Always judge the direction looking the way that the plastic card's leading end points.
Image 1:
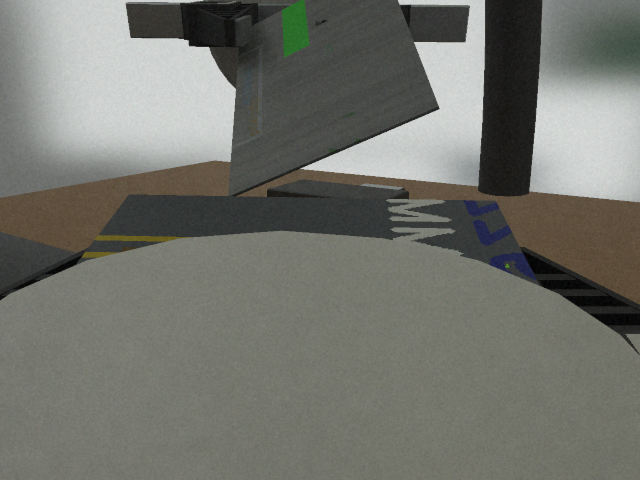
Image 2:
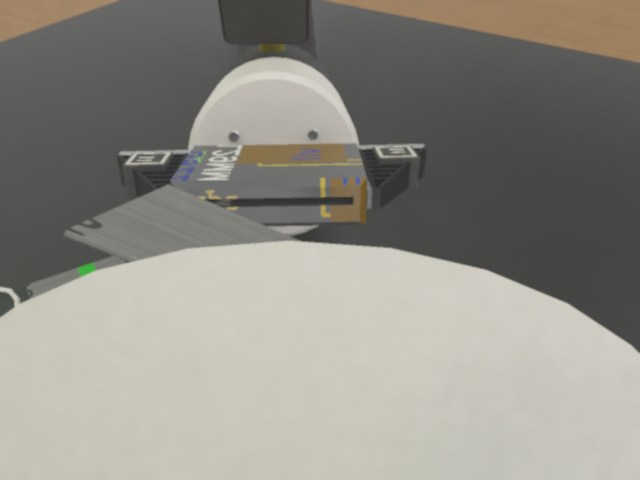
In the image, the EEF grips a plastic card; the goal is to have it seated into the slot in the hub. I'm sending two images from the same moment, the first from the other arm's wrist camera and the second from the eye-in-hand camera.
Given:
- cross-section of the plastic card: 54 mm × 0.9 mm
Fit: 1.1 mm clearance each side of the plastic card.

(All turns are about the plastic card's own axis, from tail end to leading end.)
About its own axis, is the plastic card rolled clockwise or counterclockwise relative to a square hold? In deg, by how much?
Clockwise, 25°
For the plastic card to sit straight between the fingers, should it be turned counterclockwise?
Yes
